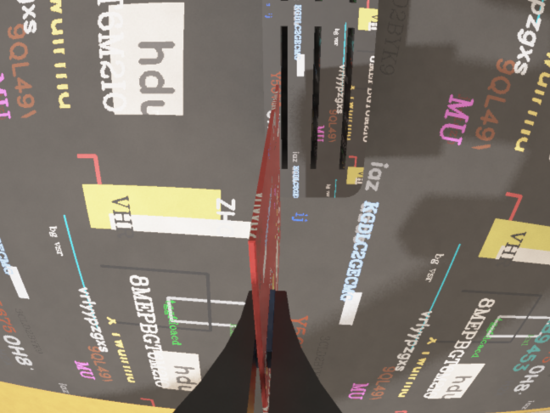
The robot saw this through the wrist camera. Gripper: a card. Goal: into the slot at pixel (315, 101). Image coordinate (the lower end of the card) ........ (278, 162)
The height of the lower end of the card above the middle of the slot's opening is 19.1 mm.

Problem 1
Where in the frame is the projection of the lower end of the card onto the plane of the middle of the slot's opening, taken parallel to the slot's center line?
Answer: (279, 140)
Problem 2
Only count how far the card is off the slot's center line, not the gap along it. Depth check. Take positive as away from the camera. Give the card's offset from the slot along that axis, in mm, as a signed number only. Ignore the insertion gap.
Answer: +14.5
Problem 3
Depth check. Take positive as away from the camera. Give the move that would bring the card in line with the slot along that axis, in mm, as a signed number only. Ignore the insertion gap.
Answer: -14.5
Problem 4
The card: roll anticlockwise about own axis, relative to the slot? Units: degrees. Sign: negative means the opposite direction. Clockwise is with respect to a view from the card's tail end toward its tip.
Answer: 0
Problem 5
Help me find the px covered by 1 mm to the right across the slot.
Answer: 2.8
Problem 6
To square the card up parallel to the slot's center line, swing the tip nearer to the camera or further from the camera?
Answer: Nearer
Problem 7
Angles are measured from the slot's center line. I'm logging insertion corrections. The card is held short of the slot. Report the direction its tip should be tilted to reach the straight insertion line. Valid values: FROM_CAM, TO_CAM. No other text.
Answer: TO_CAM
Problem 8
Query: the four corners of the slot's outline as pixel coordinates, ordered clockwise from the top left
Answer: (314, 26), (321, 26), (316, 169), (310, 169)
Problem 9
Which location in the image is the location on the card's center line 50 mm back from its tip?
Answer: (271, 249)
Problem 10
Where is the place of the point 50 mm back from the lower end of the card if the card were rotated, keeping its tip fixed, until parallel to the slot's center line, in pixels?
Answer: (275, 258)
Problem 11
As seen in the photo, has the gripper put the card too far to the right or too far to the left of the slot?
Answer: It has put it too far to the left.
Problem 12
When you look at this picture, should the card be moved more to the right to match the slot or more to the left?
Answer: right
